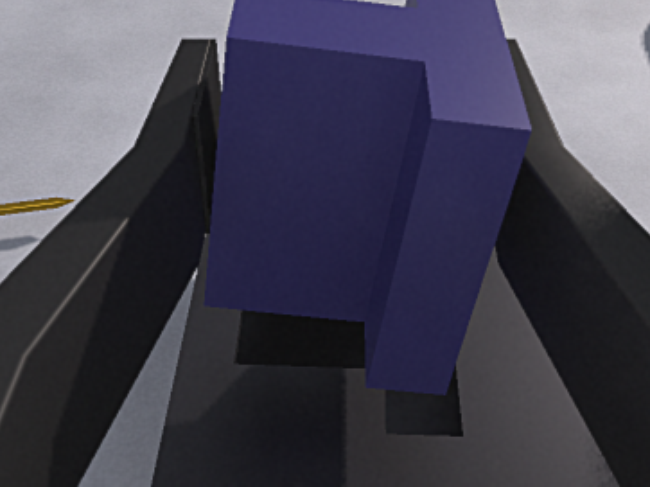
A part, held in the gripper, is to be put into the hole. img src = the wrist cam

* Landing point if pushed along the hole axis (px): (321, 343)
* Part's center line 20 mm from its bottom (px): (340, 194)
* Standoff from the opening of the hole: 14 mm
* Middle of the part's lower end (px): (323, 284)

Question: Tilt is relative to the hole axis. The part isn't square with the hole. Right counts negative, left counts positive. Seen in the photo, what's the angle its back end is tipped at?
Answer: -6°

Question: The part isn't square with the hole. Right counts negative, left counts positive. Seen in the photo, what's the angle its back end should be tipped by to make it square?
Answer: 6°

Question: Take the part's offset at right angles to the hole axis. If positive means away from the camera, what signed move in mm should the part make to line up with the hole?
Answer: +2 mm

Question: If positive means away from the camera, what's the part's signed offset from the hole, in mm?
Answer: -2 mm
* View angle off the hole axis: 39°
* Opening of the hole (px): (345, 334)
